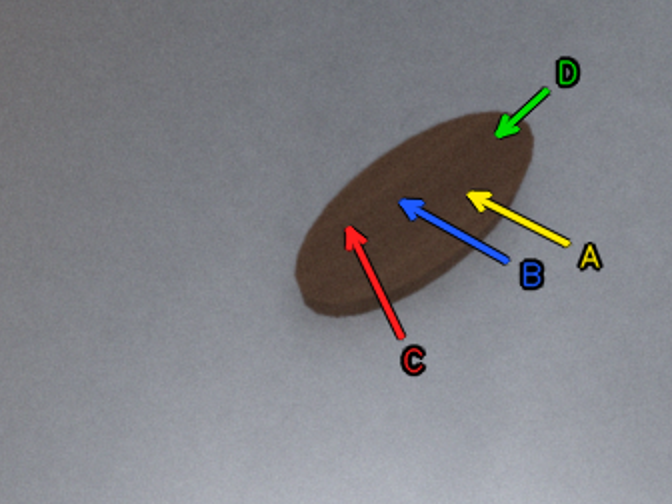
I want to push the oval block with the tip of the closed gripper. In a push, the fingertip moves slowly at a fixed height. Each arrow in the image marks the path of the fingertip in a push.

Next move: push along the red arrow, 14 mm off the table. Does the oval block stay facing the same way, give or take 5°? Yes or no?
No
